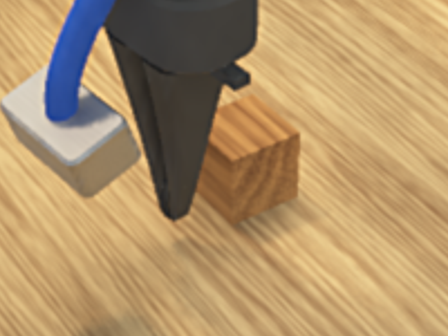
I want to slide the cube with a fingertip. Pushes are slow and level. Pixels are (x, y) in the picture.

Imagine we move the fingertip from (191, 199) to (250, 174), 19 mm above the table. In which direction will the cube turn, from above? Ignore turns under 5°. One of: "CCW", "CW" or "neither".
CCW
